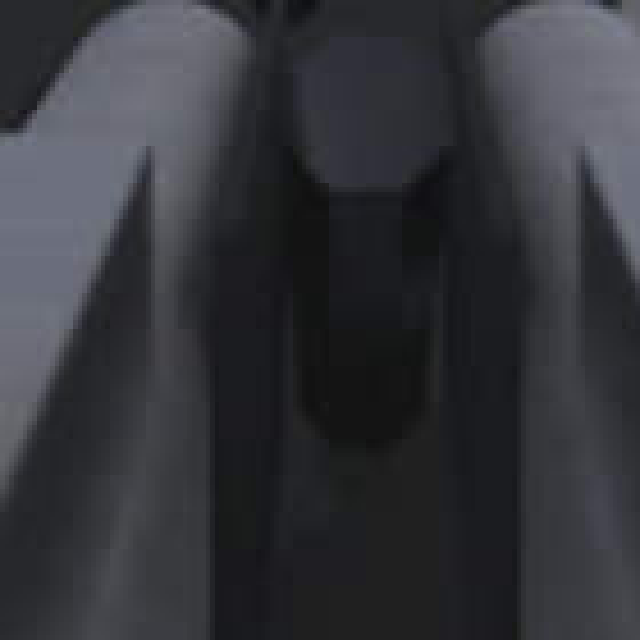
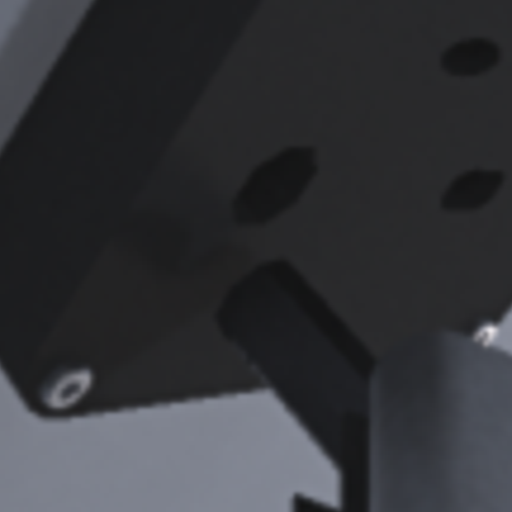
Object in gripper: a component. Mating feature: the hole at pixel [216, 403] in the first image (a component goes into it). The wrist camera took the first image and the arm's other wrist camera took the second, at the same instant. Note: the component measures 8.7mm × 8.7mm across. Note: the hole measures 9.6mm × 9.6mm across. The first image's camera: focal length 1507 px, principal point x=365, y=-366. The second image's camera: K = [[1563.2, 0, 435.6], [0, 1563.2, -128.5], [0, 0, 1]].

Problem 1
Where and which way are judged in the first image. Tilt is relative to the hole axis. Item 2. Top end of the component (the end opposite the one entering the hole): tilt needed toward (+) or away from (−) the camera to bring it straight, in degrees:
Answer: 2°

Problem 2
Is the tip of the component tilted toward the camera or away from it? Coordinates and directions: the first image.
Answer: toward

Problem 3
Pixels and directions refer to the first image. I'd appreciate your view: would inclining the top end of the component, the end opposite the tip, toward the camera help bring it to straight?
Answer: Yes

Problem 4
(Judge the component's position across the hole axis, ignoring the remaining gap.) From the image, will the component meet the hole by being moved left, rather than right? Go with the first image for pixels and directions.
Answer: Yes

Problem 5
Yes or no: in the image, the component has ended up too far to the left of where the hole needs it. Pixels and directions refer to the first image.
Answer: No
